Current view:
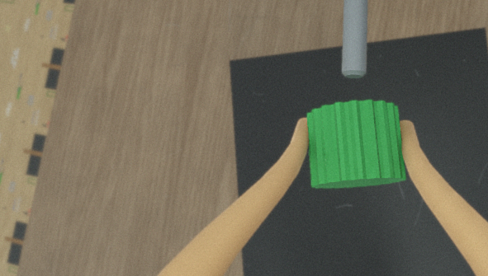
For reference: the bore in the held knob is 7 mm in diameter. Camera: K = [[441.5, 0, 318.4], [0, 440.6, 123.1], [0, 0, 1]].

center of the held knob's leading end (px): (351, 112)
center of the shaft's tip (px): (353, 76)
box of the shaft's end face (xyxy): [345, 74, 362, 78]
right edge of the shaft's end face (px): (362, 76)
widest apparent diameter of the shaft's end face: 17 px
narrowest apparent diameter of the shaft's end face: 4 px
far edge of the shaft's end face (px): (353, 78)
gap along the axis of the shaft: 9 mm
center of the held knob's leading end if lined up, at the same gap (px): (353, 110)
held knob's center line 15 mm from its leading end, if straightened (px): (350, 165)
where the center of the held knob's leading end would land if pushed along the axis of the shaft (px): (352, 80)
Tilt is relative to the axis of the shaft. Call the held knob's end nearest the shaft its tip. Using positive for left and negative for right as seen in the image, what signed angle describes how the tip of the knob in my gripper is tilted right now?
7°
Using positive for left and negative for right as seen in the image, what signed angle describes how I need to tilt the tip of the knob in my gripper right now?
-7°
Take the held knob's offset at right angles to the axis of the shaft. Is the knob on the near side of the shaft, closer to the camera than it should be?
No
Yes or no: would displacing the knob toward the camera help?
Yes
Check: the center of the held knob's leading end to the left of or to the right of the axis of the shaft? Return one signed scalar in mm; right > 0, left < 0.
0
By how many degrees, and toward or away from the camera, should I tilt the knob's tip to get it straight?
6 degrees, toward the camera.
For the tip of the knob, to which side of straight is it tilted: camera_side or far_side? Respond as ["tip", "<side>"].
["tip", "far_side"]
